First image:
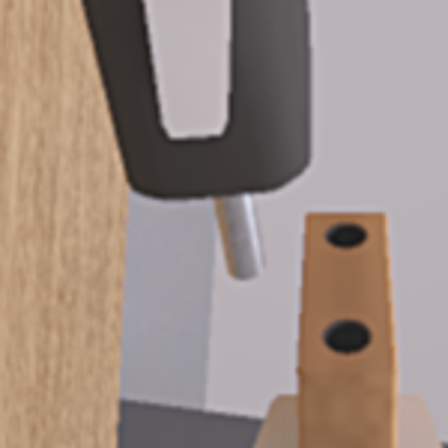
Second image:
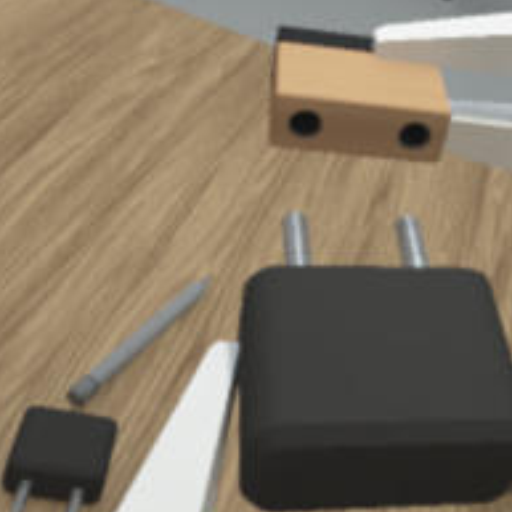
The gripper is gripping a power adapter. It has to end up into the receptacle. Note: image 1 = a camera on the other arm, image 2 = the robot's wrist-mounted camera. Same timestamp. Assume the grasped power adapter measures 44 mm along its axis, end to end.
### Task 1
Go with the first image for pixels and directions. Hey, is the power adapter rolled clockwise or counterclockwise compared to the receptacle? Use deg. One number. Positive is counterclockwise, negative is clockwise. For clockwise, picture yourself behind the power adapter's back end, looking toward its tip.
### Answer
+2

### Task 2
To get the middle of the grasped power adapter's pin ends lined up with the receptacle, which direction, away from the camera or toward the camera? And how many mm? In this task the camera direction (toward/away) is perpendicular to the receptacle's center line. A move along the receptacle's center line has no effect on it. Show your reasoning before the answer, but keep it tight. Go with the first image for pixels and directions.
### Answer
The first image: tip at (251, 214), receptacle at (346, 282)
The second image: tip at (351, 220), receptacle at (360, 130)
Let g be the gap along the axis, d the offset away from the first image's camera, and s the offset to the right in the first image
s ≈ -11.4 mm
In the first image it looks 7.9 mm out along the axis: 0.77 g + 0.64 d + 0.04 s = 7.9
In the second image it looks -3.3 mm across the axis (right is positive): -0.98 d + 0.22 s = -3.3
Solving: g = 10.2 mm, d = 0.8 mm
=> 0.8 mm toward

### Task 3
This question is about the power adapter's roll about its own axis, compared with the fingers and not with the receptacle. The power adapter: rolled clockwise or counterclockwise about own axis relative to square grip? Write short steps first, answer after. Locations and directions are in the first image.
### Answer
Across its tip, its midline runs from (233, 216) to (268, 213)
Square in the fingers, that would run from (233, 218) to (268, 211)
So it's rolled about 9° clockwise
=> Clockwise

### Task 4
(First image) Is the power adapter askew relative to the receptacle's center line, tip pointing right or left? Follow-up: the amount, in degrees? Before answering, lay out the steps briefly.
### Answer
Tip at (251, 214)
10 mm back along its center line: (238, 147)
If it were straight, that would be at (246, 143)
The difference has a component of 7.9 px left
At about 8.68 px/mm, that's 7.9 / 8.68 = 0.9 mm
Its back end leans asin(0.9 / 10) = 5° that way, so its tip points right
=> 5° right

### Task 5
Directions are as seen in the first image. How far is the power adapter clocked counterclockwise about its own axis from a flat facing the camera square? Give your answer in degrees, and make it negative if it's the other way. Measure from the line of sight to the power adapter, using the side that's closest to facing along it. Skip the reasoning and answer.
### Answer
-9

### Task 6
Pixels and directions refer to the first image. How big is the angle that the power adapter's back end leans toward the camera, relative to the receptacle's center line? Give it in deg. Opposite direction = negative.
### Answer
+4

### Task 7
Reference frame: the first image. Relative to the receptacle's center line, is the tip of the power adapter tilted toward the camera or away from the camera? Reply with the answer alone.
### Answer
Away

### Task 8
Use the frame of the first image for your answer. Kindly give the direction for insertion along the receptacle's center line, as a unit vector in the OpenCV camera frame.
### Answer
[0.01, 0.91, 0.43]

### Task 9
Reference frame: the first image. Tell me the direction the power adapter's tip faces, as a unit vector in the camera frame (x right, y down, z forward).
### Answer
[0.10, 0.87, 0.49]

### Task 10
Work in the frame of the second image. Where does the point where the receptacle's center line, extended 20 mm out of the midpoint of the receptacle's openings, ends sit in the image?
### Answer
(369, 207)

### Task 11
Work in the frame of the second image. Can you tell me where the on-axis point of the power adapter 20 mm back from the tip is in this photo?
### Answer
(366, 320)

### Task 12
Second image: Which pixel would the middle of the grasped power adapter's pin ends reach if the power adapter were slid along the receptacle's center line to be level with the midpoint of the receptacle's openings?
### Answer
(347, 182)

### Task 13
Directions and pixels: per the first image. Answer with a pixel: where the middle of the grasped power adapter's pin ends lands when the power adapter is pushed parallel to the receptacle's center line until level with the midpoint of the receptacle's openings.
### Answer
(254, 281)

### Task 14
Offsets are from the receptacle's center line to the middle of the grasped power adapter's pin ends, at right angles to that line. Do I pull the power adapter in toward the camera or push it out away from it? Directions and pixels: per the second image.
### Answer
Pull it in toward the camera, 11.0 mm.
